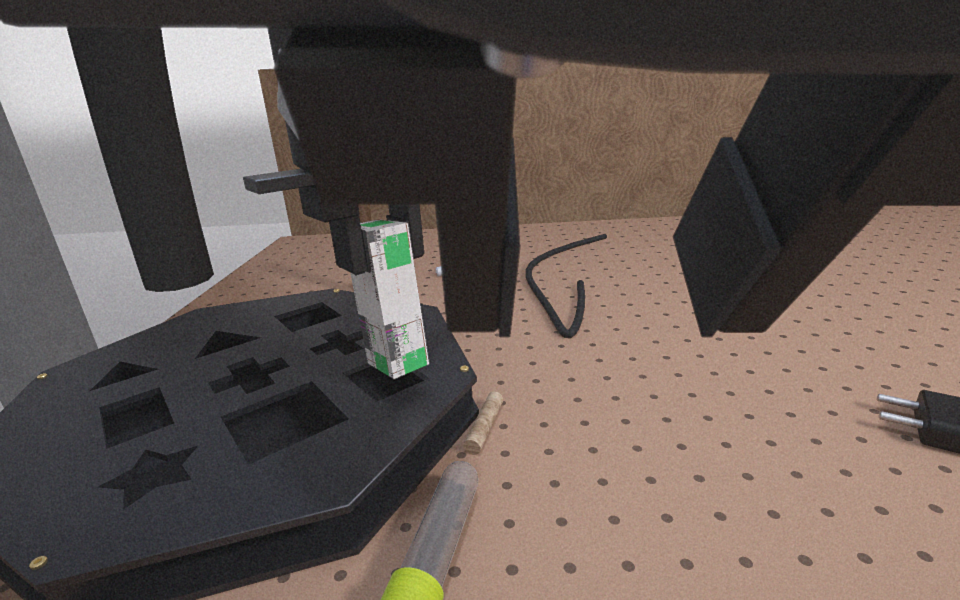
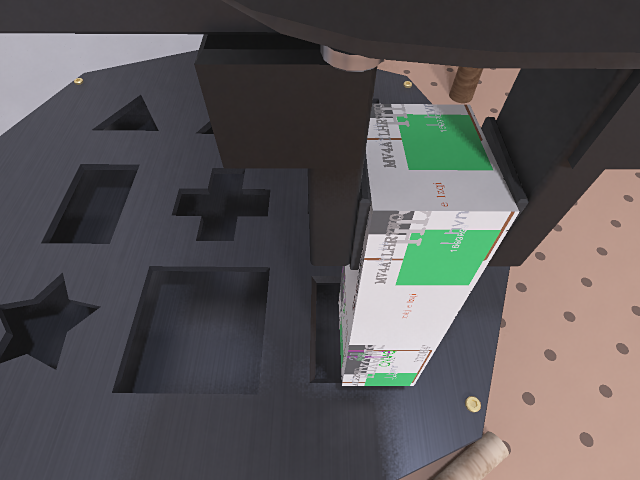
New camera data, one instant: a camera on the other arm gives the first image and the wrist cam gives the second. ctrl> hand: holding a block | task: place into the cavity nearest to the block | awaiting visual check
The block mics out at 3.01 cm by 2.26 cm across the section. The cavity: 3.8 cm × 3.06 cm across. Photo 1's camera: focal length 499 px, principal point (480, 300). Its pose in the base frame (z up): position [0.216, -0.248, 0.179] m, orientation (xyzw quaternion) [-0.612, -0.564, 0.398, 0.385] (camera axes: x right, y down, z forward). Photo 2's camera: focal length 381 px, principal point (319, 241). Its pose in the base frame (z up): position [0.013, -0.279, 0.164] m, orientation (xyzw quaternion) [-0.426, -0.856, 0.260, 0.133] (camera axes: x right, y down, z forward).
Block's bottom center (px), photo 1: (397, 363)
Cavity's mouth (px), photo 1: (385, 375)
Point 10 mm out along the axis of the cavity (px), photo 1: (382, 360)
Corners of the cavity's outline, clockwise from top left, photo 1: (346, 372), (391, 355), (424, 378), (377, 399)
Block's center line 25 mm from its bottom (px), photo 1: (390, 322)
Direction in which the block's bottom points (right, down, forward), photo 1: [0.10, 0.94, 0.32]
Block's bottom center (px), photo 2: (373, 341)
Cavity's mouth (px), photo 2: (356, 325)
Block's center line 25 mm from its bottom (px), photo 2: (384, 304)
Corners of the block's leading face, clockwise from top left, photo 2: (338, 302), (400, 302), (413, 386), (341, 385)
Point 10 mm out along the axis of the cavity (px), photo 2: (358, 314)
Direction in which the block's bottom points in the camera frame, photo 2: [-0.01, 0.63, 0.77]
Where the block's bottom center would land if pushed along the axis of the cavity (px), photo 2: (369, 350)
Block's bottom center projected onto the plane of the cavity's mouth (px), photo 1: (400, 378)
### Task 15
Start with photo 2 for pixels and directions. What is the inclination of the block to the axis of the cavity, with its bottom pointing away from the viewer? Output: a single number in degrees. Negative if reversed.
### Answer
-5.1
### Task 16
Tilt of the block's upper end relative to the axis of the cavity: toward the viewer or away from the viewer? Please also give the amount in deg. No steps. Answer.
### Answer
Away, 5.1°
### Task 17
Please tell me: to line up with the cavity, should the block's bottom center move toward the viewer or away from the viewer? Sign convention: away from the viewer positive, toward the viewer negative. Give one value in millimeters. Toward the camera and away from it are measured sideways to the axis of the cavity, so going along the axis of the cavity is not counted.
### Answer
7.7
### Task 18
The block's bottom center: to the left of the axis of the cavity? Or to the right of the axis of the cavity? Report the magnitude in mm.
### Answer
Right, 7.3 mm
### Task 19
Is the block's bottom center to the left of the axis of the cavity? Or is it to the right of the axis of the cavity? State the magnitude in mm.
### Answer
Right, 7.3 mm
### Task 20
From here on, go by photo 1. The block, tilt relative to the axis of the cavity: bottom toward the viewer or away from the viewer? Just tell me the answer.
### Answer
Toward
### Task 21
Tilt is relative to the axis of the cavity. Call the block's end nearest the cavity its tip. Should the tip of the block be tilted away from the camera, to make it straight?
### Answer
Yes
